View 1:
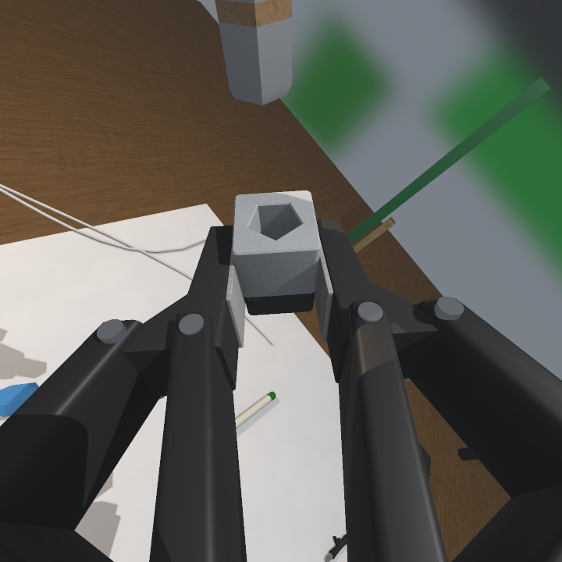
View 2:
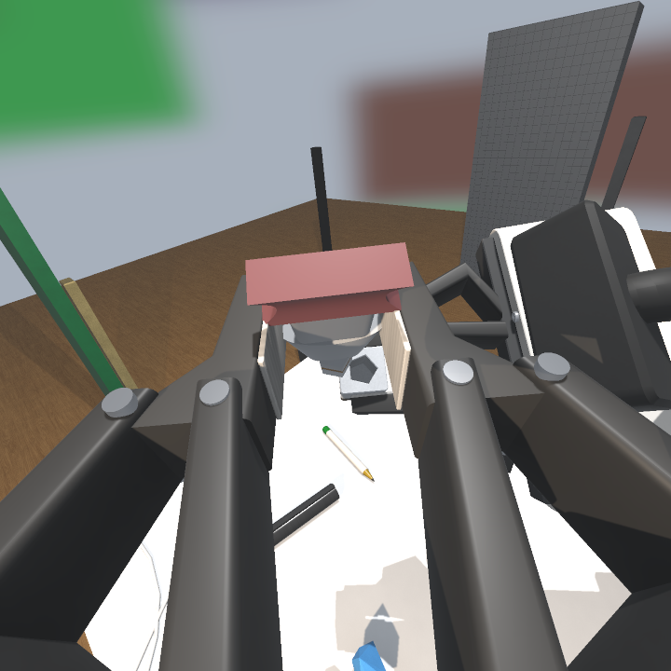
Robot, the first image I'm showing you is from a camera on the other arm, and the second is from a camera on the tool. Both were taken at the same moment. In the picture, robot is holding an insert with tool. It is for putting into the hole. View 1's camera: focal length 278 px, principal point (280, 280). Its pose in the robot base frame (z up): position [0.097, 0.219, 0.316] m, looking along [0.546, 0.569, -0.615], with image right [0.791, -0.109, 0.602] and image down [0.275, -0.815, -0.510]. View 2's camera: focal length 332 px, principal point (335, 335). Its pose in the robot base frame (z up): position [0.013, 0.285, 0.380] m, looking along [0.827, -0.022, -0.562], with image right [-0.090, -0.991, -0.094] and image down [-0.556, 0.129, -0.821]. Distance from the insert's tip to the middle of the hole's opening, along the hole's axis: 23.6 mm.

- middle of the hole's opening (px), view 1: (274, 218)
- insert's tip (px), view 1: (261, 93)
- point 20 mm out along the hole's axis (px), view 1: (269, 141)
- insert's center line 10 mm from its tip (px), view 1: (255, 30)
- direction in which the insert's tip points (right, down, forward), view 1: [0.03, 0.57, 0.82]
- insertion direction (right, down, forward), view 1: [0.03, 0.57, 0.82]
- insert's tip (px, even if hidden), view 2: (335, 363)
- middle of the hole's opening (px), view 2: (362, 369)
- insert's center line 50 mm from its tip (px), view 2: (332, 321)
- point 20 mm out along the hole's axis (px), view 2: (365, 360)
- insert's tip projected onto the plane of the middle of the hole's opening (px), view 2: (336, 374)
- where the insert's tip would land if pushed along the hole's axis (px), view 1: (268, 188)

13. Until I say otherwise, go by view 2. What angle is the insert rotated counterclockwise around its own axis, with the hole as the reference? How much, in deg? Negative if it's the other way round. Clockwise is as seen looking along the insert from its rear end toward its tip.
2

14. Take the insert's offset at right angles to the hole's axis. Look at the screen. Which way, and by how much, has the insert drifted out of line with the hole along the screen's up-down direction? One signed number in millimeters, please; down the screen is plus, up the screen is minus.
+2 mm

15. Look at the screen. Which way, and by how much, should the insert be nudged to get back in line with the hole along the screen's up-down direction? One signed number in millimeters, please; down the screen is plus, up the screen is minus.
-2 mm

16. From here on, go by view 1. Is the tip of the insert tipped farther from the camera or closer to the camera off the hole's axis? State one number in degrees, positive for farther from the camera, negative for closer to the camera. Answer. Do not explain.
0
